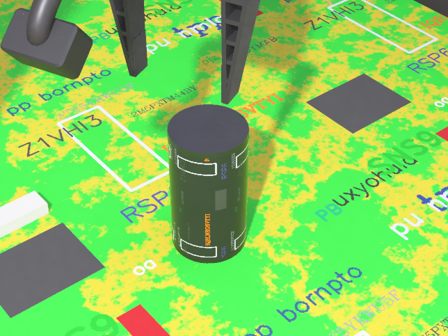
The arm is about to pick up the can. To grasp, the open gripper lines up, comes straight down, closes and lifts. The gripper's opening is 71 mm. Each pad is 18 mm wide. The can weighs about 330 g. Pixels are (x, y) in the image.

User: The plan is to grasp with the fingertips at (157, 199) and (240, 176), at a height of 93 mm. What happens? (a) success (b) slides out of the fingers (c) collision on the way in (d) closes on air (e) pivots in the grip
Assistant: c
